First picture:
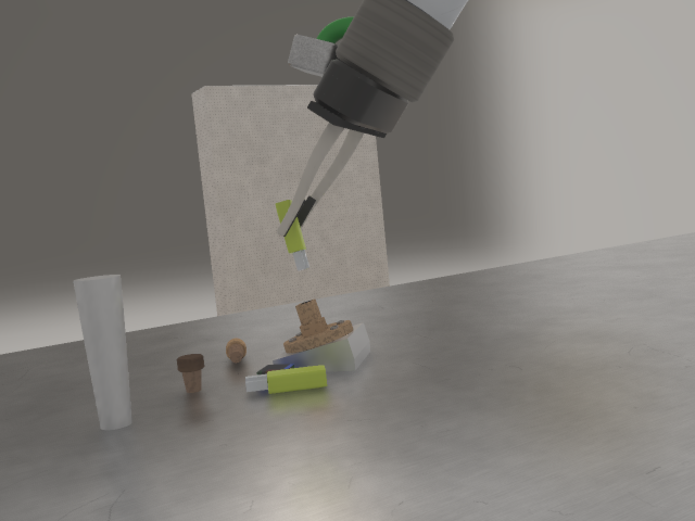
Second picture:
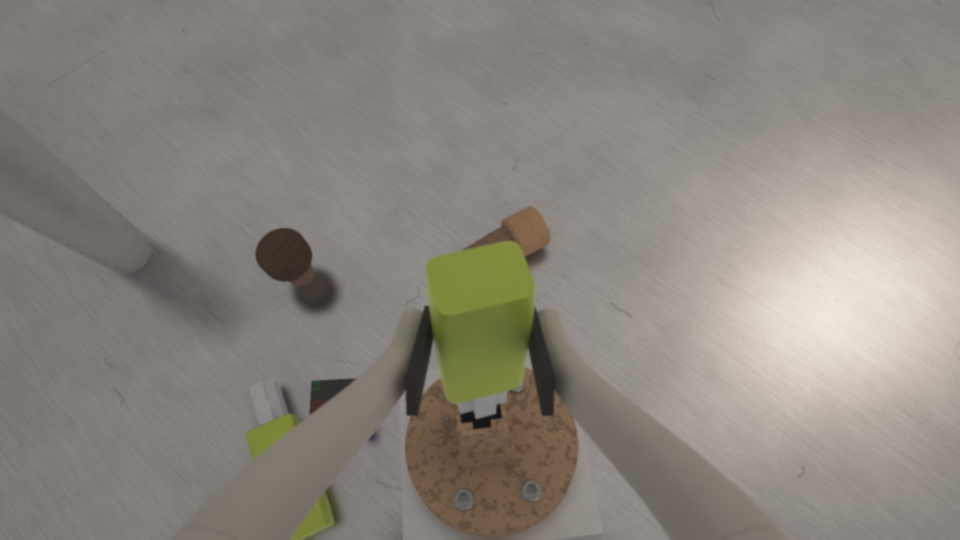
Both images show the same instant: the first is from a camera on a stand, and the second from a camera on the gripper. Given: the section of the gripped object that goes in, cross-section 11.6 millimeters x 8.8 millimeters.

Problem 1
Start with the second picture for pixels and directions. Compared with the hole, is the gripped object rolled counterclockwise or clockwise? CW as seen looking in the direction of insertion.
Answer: Counterclockwise
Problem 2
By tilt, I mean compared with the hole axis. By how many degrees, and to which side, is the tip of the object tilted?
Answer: 3° to the left
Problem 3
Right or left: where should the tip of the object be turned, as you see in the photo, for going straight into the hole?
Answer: right
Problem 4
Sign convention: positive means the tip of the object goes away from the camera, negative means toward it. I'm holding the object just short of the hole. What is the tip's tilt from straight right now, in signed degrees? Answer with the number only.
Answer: 2
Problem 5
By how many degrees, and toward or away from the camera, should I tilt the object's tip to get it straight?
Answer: 2 degrees, toward the camera.
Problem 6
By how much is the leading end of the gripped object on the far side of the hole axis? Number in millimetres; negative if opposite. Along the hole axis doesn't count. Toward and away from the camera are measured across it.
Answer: -6.3
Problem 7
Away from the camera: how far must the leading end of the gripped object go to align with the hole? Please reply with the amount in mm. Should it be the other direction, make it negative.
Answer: +6.3
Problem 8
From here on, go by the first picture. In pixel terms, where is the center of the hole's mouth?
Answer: (305, 302)
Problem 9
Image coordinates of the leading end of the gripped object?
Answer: (302, 269)
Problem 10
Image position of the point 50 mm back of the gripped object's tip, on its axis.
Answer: (285, 208)
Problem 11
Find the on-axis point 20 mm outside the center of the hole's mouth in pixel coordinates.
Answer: (297, 278)
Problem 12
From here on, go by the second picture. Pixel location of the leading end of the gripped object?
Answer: (479, 395)
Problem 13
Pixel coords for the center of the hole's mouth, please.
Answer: (480, 409)
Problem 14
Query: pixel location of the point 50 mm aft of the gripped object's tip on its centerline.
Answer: (479, 292)
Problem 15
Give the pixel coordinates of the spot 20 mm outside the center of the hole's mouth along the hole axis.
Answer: (476, 381)
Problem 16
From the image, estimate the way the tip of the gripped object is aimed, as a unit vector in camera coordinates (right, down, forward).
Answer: [0.00, 0.55, 0.84]
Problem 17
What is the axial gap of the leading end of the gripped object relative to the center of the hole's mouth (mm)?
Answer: 25.2 mm
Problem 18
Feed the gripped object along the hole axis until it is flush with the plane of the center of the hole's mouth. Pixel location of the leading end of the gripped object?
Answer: (484, 430)
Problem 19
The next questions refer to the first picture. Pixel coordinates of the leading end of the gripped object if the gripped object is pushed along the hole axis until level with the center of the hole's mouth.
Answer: (312, 300)
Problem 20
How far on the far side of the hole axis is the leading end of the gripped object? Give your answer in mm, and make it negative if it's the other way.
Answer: -1.3
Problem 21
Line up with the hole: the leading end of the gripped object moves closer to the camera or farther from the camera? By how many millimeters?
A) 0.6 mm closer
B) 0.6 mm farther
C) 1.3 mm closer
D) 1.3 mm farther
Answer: D
